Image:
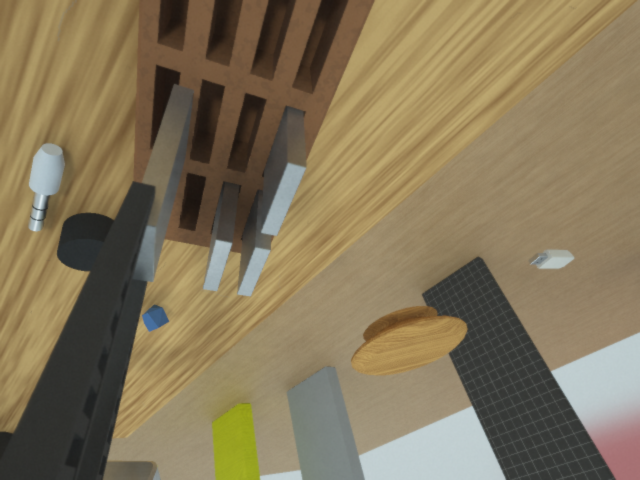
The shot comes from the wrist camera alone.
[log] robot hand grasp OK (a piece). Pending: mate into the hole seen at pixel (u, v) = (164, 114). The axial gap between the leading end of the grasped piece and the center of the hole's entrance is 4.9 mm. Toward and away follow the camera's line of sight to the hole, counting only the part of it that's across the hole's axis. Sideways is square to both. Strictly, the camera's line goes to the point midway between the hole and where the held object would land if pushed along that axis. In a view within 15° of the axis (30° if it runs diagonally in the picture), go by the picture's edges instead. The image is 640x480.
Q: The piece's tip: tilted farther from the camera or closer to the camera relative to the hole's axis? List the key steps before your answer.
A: If it were straight, the piece would be seen about 35° from end-on
It's seen about 44° from end-on
Its rear end leans 44 - 35 = 9° farther from the camera, so its tip points closer to the camera
So: closer
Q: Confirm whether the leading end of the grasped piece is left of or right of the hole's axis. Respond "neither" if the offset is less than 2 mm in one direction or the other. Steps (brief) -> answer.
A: Tip at (180, 124), hole at (164, 114)
Gap along the axis ≈ 4.9 mm
Pushed straight in, it lands at (182, 117)
Its miss has a component of 18.7 px right
Scale that way ≈ 3.03 px/mm
Offset = 18.7 / 3.03 = 6.2 mm
So: right
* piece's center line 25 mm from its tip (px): (165, 177)
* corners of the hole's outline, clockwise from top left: (155, 64), (180, 72), (170, 154), (150, 149)
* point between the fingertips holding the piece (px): (144, 227)
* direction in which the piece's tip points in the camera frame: [0.00, -0.84, 0.54]
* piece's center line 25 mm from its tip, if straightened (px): (166, 167)
